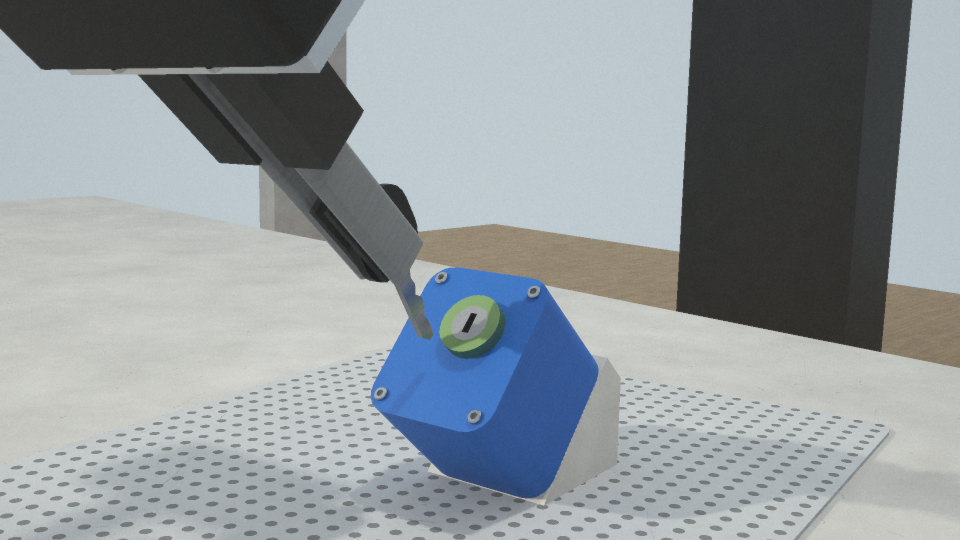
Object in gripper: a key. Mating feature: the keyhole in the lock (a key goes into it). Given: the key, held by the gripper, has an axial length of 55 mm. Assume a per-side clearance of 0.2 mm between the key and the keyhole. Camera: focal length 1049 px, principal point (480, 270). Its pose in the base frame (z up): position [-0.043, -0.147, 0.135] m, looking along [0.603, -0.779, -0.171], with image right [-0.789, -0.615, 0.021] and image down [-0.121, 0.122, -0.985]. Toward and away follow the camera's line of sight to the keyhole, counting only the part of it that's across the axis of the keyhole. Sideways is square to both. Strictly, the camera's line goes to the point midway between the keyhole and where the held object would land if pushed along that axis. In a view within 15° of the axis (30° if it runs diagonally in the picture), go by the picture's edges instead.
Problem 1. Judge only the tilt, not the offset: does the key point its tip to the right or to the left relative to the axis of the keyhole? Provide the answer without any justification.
left

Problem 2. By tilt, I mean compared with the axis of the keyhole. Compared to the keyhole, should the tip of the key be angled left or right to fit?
Right.

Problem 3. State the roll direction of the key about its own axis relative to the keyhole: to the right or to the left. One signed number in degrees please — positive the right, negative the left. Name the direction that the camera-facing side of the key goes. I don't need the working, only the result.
1

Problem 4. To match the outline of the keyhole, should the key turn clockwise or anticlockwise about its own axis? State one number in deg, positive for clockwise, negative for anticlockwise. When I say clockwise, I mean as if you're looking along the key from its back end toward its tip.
1

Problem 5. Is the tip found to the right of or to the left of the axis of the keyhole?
left

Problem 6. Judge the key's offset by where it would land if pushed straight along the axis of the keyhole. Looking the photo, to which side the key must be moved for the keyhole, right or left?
Right

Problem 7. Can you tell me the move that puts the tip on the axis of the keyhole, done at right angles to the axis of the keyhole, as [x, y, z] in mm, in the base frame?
[-8.8, -6.7, 7.1]

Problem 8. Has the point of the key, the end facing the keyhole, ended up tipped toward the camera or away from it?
Toward the camera
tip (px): (428, 337)
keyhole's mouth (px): (469, 322)
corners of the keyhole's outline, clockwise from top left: (471, 312), (477, 313), (467, 333), (461, 331)
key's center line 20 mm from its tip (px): (407, 288)
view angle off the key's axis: 54°
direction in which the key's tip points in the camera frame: [0.30, 0.78, 0.55]
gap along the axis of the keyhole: 4 mm
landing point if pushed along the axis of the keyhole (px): (434, 343)
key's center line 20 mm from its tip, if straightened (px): (399, 302)
